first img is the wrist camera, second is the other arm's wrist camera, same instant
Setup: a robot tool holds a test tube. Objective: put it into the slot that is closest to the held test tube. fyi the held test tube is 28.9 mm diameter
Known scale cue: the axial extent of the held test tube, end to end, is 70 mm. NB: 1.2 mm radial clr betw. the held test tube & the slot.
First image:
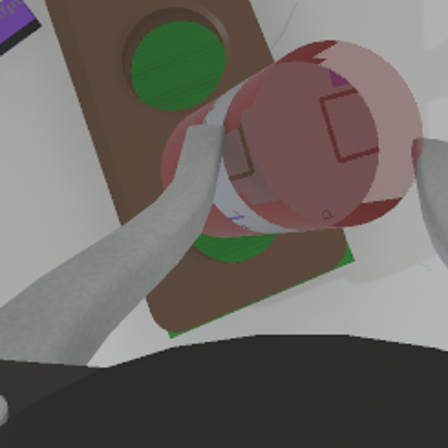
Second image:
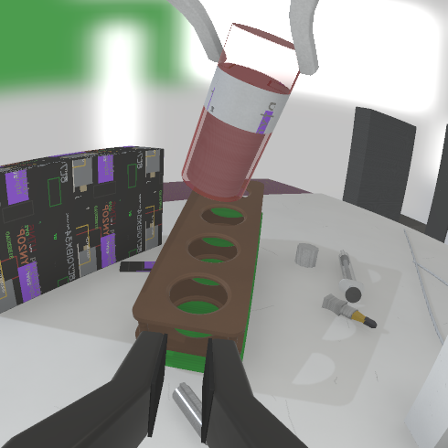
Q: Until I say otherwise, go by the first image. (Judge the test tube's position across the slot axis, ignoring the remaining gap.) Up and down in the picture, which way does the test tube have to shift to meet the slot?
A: Down
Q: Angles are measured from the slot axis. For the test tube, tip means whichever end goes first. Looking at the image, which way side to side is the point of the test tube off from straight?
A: Left
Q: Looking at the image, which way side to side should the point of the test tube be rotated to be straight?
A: Right
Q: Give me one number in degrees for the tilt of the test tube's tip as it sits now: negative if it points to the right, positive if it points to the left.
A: +19°
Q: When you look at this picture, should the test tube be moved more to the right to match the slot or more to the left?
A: left
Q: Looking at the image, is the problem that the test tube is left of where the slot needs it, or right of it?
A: It's right of it.
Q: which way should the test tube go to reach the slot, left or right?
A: left
